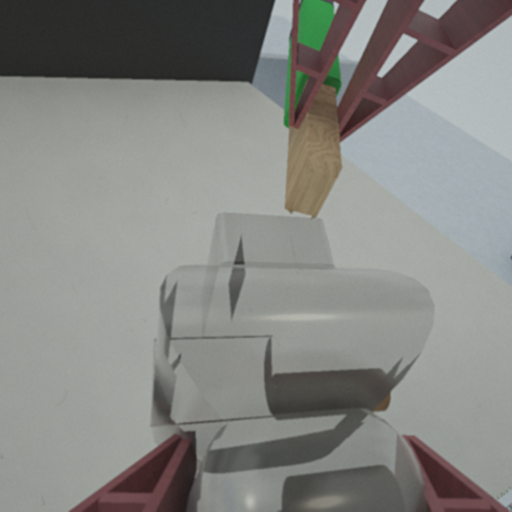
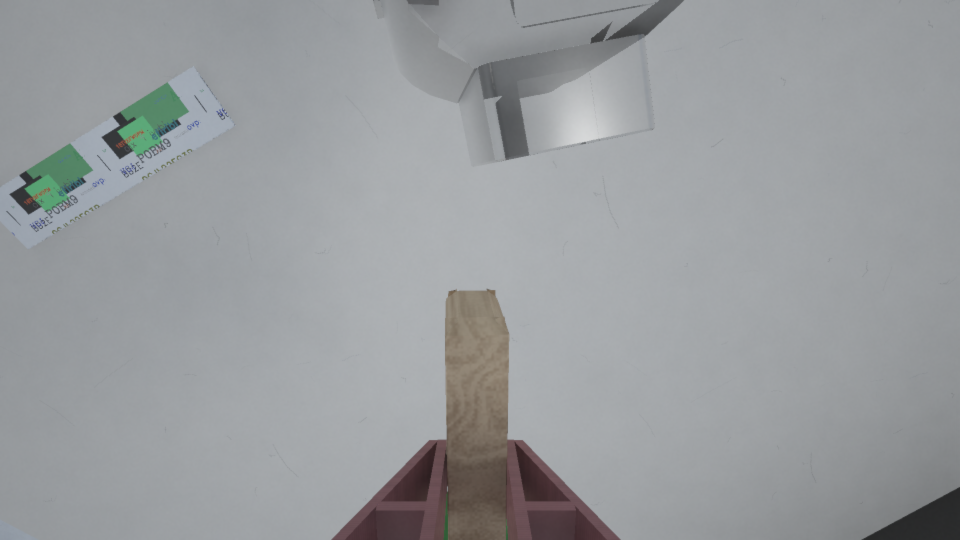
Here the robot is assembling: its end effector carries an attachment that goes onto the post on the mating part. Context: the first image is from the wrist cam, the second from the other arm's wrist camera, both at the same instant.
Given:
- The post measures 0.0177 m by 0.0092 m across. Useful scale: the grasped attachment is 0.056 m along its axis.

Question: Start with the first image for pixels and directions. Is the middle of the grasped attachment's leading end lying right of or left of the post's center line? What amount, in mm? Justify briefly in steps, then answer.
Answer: Leading end at [257, 260], post at [312, 194]
Gap along the axis ≈ 23.4 mm
Pushed straight on, it lands at [265, 189]
Its miss has a component of 47.0 px left
Scale that way ≈ 4.01 px/mm
Offset = 47.0 / 4.01 = 11.7 mm
Answer: left, 11.7 mm

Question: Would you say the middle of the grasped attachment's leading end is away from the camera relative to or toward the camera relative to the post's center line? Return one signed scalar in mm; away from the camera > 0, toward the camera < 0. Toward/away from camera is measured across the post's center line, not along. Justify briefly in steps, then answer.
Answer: The first image: leading end at [257, 260], post at [312, 194]
The second image: leading end at [547, 151], post at [474, 302]
Let g be the gap along the axis, d the offset away from the first image's camera, and s the offset to the right in the first image
s ≈ -11.7 mm
In the first image it looks 14.0 mm out along the axis: 0.65 g + 0.75 d + 0.06 s = 14.0
In the second image it looks 23.2 mm out along the axis: 0.95 g + 0.29 d - 0.1 s = 23.2
Solving: g = 23.4 mm, d = -0.7 mm
Answer: -0.7

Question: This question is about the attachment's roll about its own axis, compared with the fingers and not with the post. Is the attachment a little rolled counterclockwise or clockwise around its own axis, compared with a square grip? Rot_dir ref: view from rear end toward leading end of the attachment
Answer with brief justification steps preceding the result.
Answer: Across its leading end, its midline runs from [207, 259] to [304, 262]
Square in the fingers, that would run from [207, 267] to [306, 254]
So it's rolled about 15° clockwise
Answer: clockwise

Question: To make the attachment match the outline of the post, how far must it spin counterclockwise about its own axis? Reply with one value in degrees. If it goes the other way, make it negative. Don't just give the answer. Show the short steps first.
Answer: Across its leading end, its midline runs from [207, 259] to [304, 262]
Matched to the post, that would run from [208, 257] to [303, 264]
So it's rolled about 4° counterclockwise
Answer: -4

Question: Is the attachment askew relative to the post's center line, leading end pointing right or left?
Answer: left

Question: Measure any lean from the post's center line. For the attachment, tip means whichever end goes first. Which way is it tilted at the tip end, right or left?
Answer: left

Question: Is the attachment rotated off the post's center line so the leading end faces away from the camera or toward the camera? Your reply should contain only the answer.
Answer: toward

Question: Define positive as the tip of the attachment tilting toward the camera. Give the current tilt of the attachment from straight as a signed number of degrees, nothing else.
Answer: 5
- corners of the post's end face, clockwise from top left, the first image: [308, 164], [340, 173], [315, 220], [286, 213]
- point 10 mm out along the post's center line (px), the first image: [312, 222]
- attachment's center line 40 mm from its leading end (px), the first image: [284, 465]
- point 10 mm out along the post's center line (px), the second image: [473, 240]
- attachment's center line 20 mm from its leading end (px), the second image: [524, 13]
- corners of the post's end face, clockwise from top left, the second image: [448, 288], [494, 287], [505, 320], [448, 321]
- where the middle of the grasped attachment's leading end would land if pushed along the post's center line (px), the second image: [542, 296]
